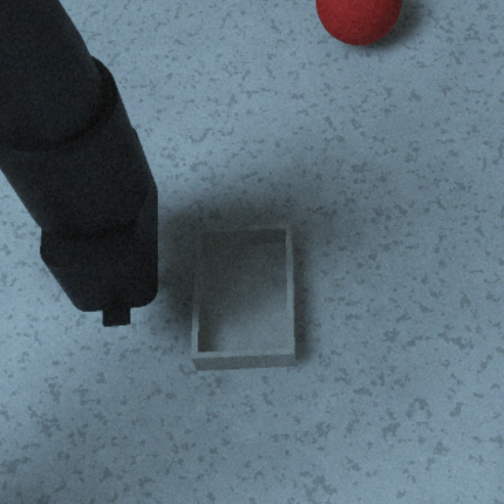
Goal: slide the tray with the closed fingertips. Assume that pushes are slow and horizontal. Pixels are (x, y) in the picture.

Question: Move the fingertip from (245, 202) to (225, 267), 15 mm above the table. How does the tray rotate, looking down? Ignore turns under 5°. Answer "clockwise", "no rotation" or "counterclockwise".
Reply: counterclockwise
